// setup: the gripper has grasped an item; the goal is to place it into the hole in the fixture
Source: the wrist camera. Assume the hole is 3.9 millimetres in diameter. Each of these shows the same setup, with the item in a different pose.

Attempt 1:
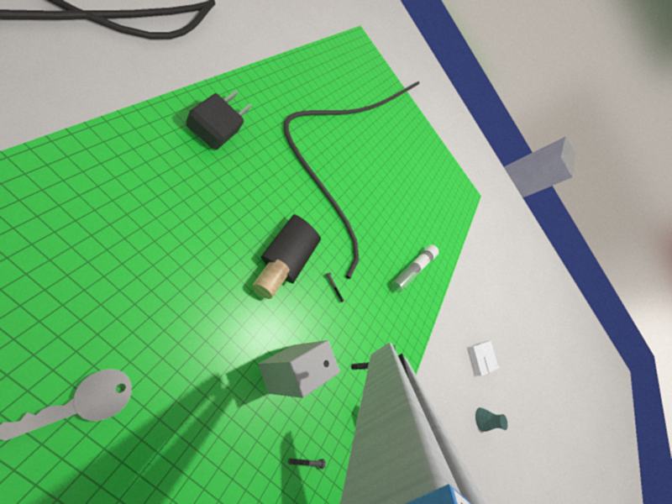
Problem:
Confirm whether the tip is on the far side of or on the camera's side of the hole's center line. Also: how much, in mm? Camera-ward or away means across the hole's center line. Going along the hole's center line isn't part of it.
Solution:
1.5 mm to the camera's side
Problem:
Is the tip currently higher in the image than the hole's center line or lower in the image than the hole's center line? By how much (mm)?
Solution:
1.8 mm lower
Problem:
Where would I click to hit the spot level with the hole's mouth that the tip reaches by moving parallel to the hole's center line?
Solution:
[324, 367]

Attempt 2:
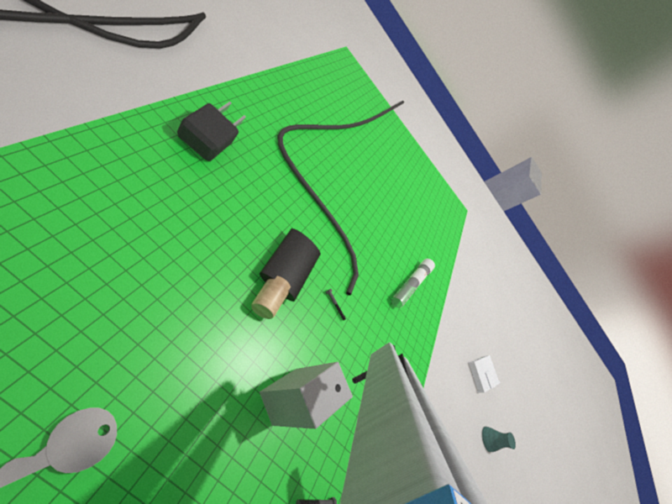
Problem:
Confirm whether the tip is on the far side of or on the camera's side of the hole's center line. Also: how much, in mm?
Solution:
1.5 mm to the camera's side
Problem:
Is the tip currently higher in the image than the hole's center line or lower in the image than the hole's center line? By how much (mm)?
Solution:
2.6 mm higher
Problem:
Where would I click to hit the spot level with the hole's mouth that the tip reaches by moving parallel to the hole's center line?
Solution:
[335, 382]

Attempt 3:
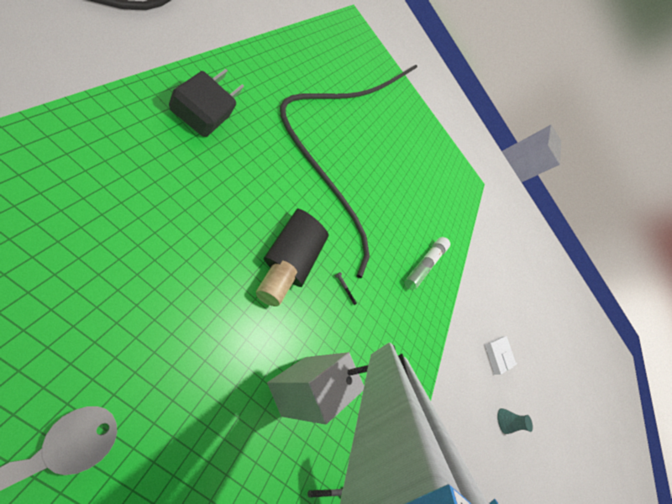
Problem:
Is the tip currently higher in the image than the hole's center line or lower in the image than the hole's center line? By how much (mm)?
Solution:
3.4 mm higher
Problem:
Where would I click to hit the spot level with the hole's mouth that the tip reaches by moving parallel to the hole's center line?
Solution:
[348, 372]

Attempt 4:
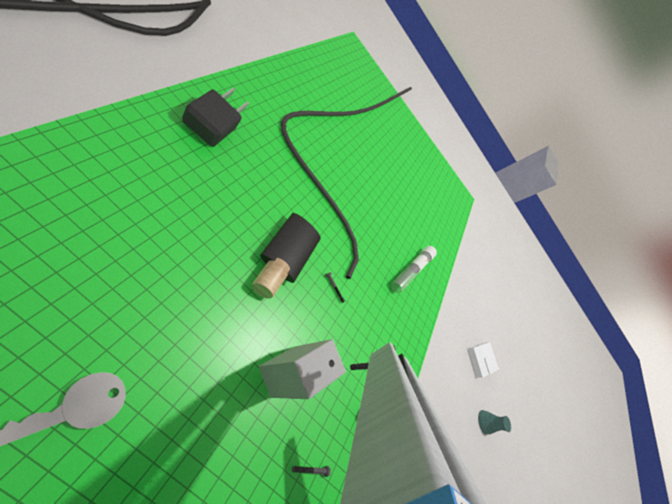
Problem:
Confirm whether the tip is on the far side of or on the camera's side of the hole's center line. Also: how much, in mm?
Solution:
0.7 mm to the camera's side
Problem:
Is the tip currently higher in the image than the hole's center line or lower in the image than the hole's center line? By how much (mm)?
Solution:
2.6 mm lower
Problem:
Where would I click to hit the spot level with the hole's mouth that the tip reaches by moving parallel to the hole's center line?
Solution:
[330, 368]

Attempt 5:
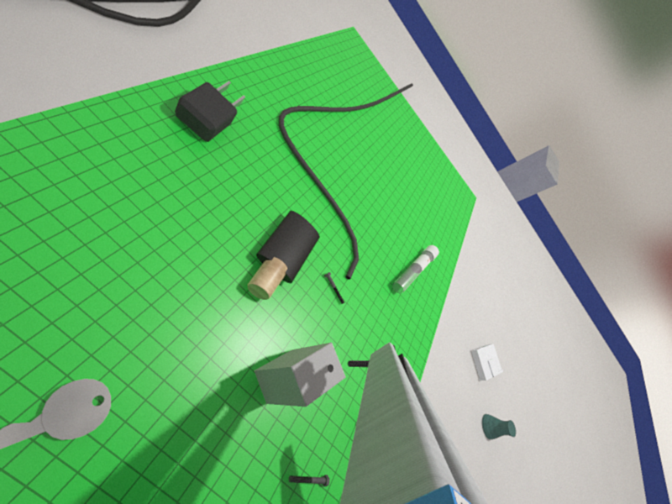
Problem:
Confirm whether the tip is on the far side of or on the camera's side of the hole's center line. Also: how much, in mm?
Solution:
3.2 mm to the far side
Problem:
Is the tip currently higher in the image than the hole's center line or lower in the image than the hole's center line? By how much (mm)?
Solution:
1.3 mm higher
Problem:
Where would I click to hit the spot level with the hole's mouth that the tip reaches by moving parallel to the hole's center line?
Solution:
[335, 365]

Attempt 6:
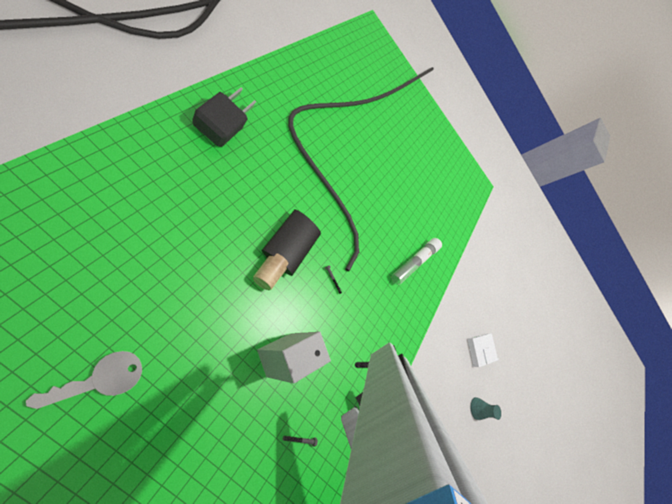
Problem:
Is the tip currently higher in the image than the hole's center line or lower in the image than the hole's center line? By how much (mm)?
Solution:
4.5 mm lower
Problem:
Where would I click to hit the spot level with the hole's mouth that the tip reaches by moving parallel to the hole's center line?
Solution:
[318, 361]

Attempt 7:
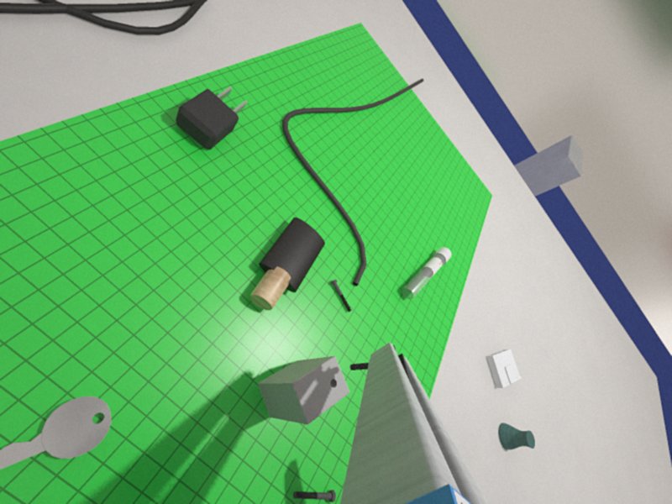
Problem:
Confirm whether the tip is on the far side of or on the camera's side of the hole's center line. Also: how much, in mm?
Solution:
5.5 mm to the far side
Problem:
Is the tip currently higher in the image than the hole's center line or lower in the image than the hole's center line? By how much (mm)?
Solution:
6.8 mm higher
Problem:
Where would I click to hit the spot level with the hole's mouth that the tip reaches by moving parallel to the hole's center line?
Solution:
[342, 367]

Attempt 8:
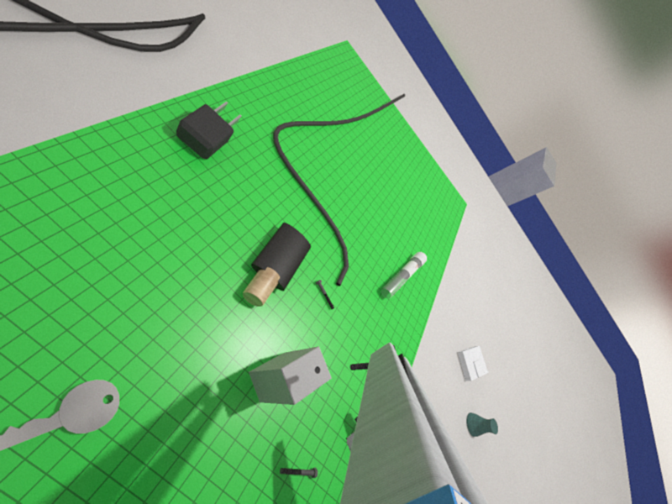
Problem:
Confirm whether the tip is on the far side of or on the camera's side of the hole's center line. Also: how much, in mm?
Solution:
0.0 mm
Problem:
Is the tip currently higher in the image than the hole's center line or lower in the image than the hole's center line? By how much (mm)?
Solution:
0.0 mm
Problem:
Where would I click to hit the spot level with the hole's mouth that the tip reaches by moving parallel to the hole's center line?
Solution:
[317, 370]
